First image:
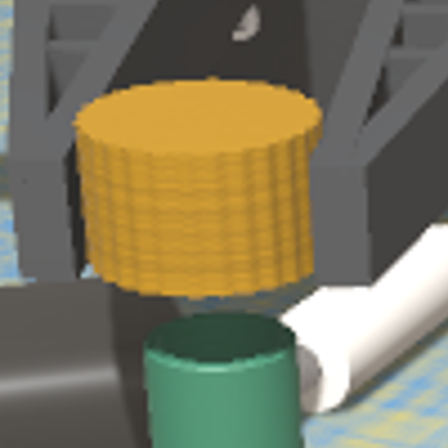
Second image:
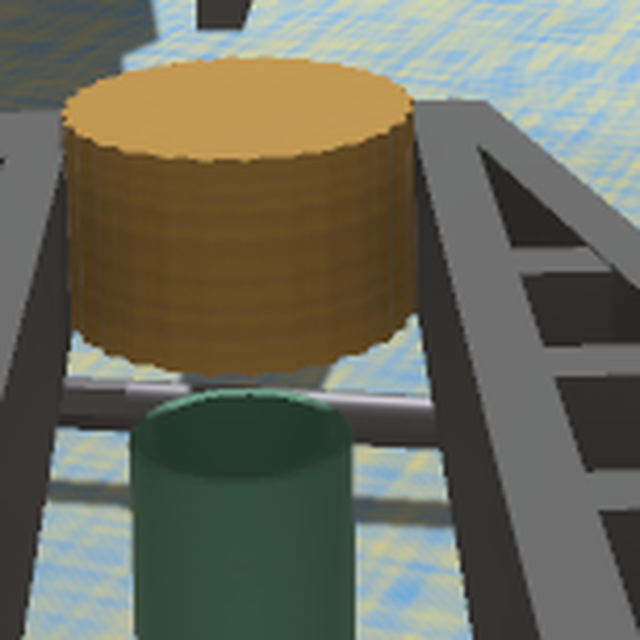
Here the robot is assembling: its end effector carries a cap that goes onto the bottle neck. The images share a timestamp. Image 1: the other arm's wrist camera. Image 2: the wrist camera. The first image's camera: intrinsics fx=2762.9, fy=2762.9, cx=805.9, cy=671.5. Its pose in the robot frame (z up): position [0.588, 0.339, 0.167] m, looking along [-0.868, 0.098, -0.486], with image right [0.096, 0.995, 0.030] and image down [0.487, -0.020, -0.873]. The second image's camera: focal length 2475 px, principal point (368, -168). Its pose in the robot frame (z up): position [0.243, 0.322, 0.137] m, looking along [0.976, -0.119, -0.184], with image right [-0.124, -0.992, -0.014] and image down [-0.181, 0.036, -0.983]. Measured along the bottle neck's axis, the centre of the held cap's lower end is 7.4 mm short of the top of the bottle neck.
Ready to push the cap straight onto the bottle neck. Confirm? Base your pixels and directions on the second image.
Yes. It's lined up and straight, so guide it straight on.
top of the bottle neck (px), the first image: (220, 338)
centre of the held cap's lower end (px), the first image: (210, 254)
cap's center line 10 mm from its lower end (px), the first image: (200, 134)
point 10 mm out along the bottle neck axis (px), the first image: (211, 223)
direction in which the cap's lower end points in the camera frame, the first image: [-0.03, 0.87, 0.49]
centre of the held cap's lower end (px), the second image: (243, 306)
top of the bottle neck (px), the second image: (240, 431)
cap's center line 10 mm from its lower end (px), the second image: (238, 132)
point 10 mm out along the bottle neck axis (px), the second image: (236, 261)
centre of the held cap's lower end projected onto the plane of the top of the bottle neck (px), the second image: (246, 431)
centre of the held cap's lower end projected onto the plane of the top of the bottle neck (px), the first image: (216, 338)
